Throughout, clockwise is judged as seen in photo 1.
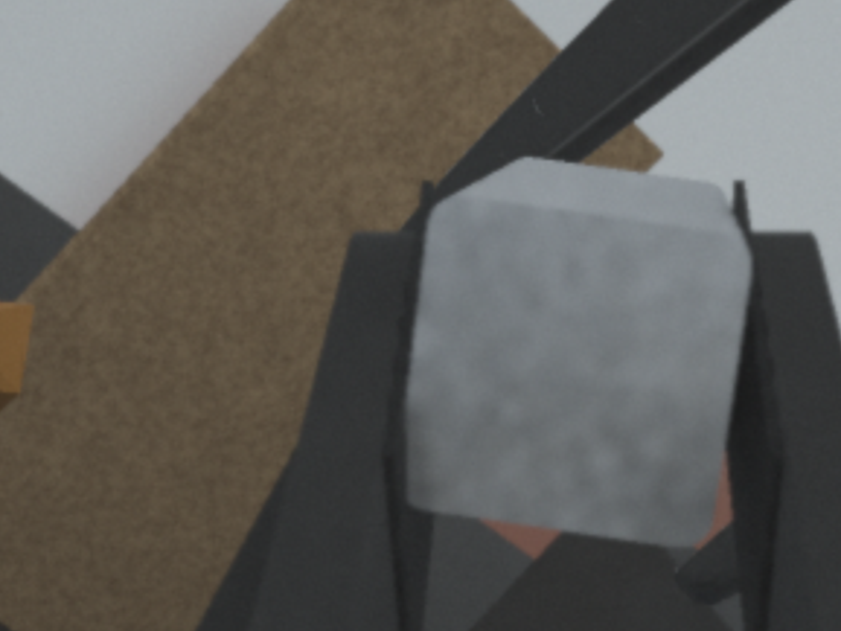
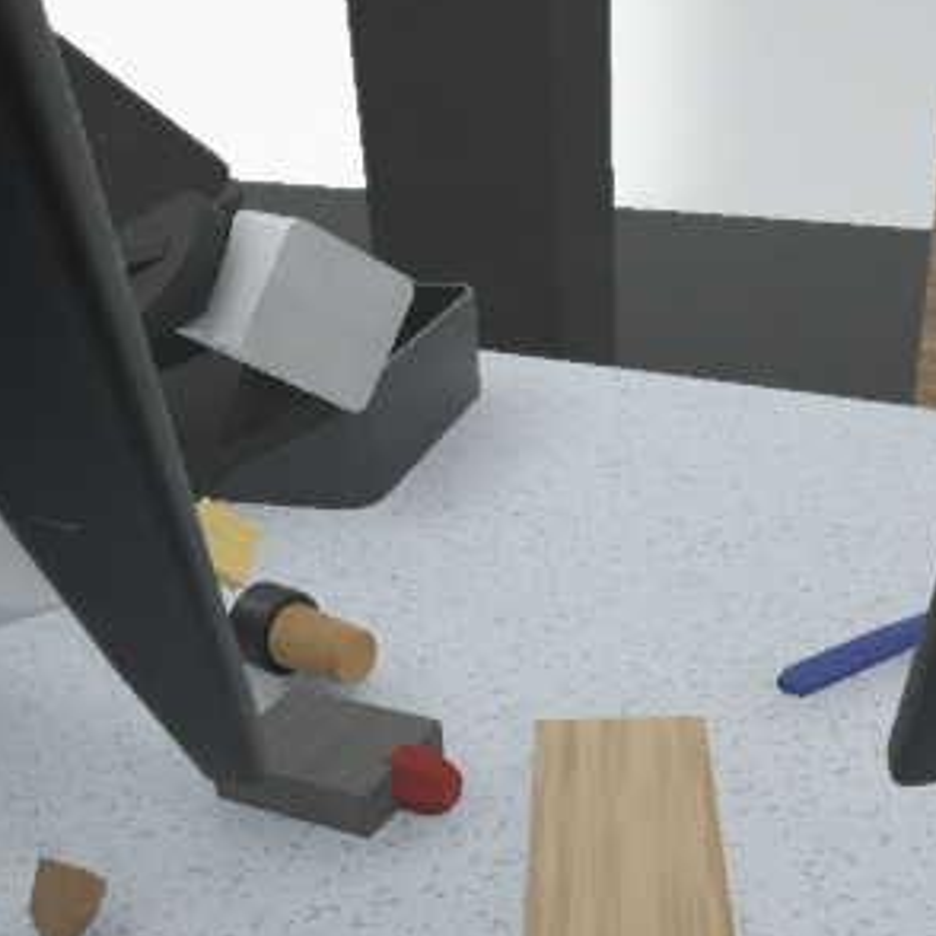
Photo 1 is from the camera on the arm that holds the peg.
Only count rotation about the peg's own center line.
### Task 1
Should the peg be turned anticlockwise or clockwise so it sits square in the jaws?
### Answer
anticlockwise
